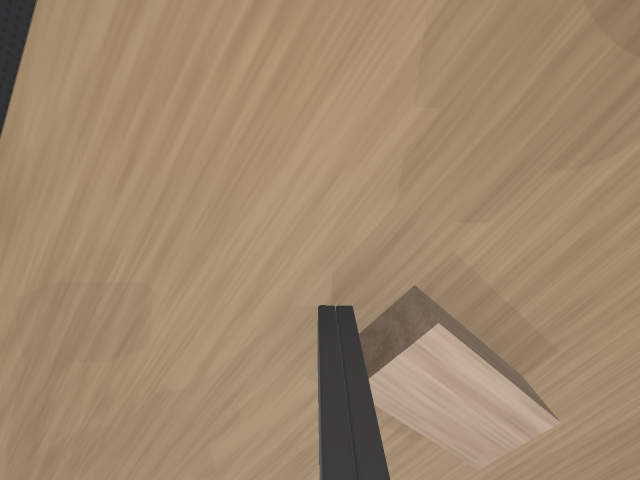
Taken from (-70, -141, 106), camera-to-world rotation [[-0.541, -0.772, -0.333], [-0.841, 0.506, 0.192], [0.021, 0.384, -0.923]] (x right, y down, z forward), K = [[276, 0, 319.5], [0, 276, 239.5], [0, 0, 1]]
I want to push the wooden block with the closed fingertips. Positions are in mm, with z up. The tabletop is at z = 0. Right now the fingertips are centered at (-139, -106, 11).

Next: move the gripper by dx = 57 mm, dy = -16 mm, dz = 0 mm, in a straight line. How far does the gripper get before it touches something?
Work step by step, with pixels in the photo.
Path of the gripper's tip: (334, 321) to (288, 190)
Height above the table: 11 mm to 11 mm
Nothing is in the way.
Answer: All the way
